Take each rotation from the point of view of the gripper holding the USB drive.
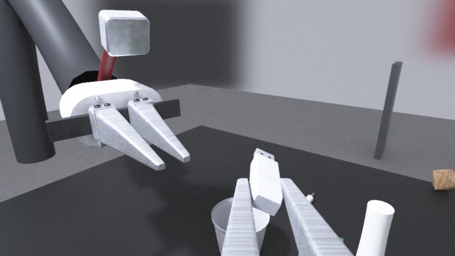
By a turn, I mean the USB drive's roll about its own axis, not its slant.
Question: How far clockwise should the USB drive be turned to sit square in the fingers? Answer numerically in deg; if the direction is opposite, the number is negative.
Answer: -24.1
